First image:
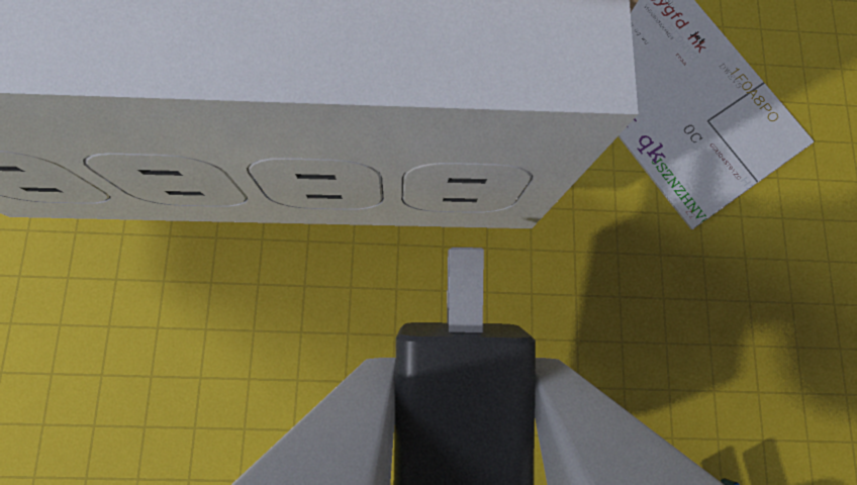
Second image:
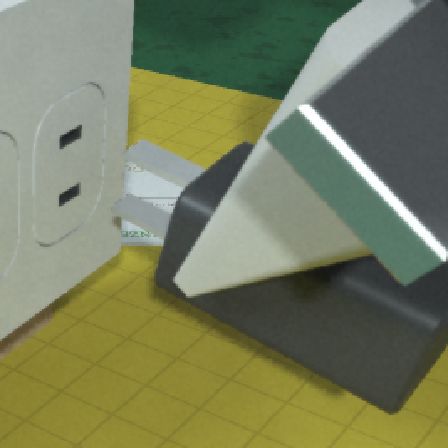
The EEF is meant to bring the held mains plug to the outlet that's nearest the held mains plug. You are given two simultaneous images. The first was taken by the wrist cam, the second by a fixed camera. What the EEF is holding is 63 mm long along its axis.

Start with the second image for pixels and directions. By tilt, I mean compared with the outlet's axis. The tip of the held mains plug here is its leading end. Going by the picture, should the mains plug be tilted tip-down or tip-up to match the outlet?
tip-down
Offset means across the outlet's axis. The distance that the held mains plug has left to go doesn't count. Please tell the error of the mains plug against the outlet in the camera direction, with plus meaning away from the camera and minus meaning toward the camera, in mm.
-0.6 mm
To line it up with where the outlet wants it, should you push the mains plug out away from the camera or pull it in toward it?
Push out
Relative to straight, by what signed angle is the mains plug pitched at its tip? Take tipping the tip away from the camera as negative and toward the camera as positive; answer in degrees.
+6°
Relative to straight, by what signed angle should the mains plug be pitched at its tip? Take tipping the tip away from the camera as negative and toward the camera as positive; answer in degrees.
-6°
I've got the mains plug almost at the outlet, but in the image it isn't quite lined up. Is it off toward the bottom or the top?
top
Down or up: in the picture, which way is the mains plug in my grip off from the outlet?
up
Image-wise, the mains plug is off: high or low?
High
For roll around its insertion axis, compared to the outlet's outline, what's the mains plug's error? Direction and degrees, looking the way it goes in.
Counterclockwise 3°
